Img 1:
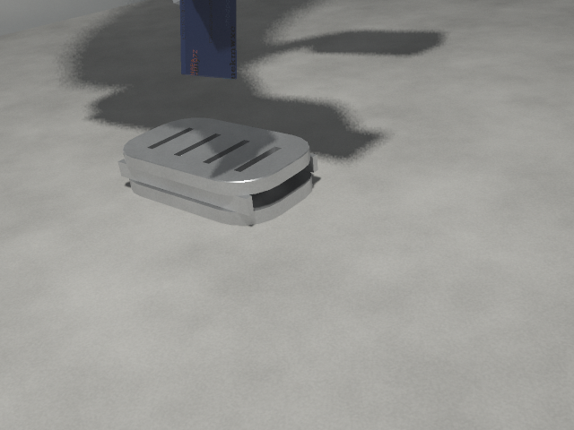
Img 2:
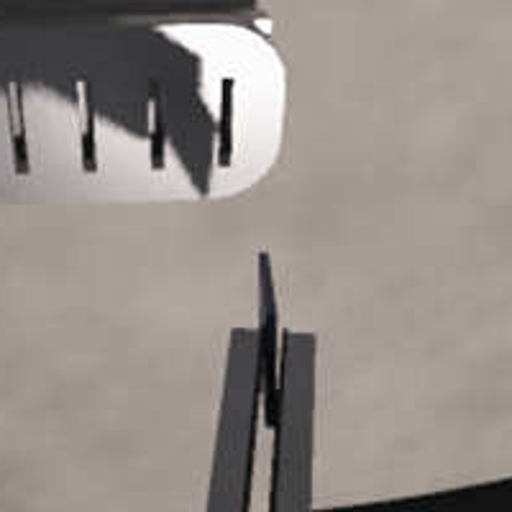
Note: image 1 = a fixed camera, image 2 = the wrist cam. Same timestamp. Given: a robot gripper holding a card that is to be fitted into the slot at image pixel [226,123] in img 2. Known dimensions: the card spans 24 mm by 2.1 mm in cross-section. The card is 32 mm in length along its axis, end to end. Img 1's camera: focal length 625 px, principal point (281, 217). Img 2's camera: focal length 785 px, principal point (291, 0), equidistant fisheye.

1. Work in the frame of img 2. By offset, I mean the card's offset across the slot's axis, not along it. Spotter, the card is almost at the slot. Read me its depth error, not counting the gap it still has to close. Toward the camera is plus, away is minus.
-22.1 mm
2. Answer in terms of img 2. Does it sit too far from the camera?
Yes.
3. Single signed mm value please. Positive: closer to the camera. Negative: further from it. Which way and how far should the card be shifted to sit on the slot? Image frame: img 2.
22.1
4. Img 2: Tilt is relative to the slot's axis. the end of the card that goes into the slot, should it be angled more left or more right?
left
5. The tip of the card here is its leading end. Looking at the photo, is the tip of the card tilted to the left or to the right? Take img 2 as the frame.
To the right.
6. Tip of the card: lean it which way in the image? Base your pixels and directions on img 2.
Left
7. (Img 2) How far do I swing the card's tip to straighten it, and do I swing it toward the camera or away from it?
21°, toward the camera
